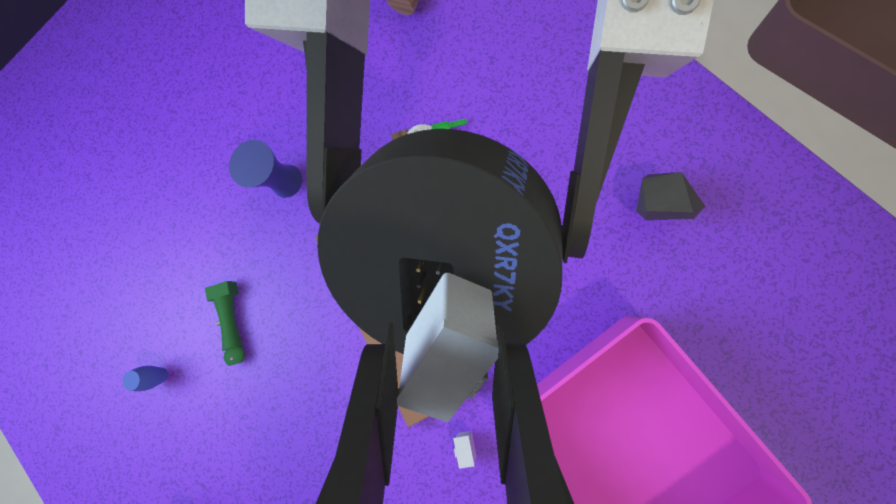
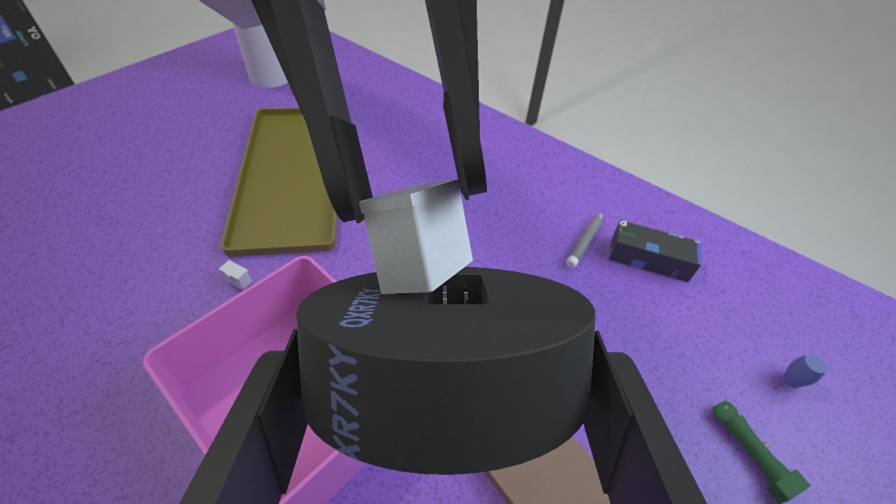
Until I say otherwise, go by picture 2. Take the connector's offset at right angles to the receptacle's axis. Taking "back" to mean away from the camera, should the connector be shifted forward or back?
forward
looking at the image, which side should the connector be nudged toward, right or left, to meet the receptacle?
right
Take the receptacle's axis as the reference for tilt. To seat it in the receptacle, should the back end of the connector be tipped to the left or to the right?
right
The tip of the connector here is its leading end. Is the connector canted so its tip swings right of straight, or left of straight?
Right
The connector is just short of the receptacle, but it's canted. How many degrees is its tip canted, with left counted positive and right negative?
-11°
